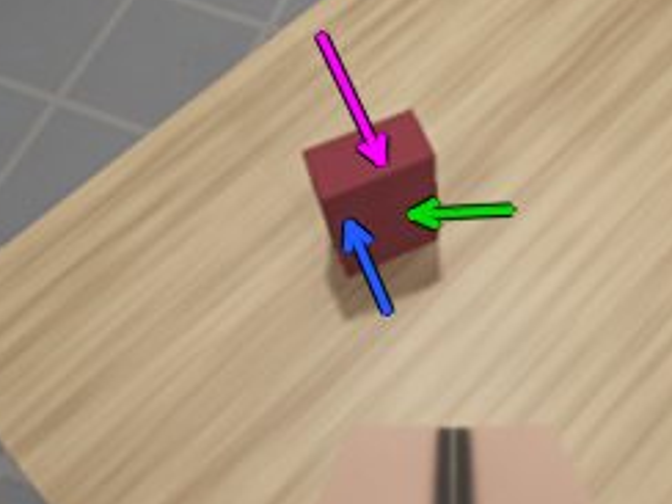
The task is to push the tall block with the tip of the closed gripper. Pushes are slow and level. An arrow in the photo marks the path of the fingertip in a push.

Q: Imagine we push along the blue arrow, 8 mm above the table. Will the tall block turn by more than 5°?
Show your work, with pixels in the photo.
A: The push goes from (387, 311) to (349, 223).
In the photo, it goes mostly up.
The center of mass is at (377, 199). Projected to the push's height, it's at (382, 228).
The push's line passes left of the center of mass.
Pushing up, left of the center of mass, turns it clockwise.
Answer: Yes.
